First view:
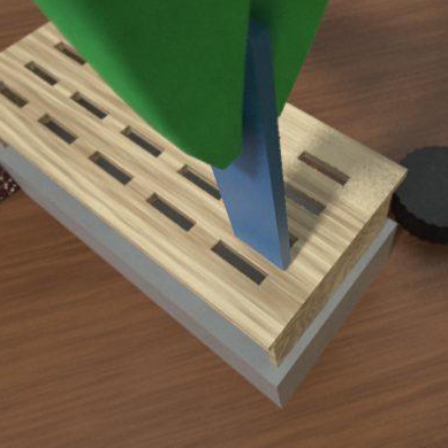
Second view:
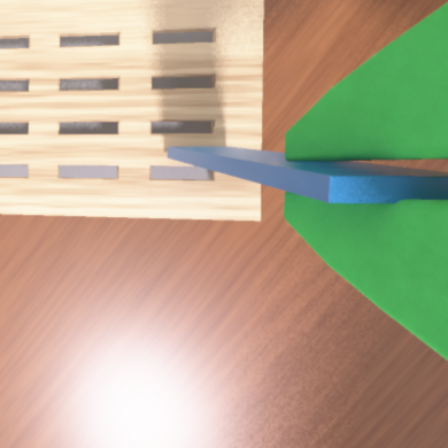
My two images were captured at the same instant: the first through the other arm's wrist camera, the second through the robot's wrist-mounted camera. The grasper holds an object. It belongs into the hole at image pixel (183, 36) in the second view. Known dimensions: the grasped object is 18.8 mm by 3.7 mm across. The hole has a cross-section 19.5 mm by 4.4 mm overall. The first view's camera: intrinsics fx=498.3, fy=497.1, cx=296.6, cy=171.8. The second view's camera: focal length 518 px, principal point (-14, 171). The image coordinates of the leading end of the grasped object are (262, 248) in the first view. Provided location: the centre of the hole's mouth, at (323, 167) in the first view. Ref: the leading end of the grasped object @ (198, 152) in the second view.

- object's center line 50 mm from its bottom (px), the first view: (244, 167)
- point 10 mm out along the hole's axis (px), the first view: (324, 149)
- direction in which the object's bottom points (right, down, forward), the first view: [0.02, 0.48, 0.88]
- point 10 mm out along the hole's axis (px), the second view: (190, 27)
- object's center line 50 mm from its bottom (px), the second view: (264, 164)
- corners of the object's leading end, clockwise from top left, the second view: (167, 146), (229, 146), (229, 158), (167, 158)
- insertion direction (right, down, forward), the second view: [0.18, 0.00, 0.98]
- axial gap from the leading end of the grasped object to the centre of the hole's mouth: 3 mm
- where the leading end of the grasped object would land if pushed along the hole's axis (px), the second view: (196, 152)
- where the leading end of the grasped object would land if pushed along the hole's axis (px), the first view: (263, 253)
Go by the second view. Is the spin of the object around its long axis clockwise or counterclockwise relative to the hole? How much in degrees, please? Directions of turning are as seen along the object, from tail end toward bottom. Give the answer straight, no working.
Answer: 0°
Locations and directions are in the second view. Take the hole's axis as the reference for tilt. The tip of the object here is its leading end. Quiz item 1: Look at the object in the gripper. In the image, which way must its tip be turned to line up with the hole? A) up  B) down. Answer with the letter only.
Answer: B
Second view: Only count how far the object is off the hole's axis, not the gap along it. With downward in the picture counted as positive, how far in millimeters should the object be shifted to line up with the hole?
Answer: -38 mm
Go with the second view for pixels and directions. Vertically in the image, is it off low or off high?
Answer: Low
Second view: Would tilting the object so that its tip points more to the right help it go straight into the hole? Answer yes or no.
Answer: yes
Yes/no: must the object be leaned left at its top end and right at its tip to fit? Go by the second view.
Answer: yes
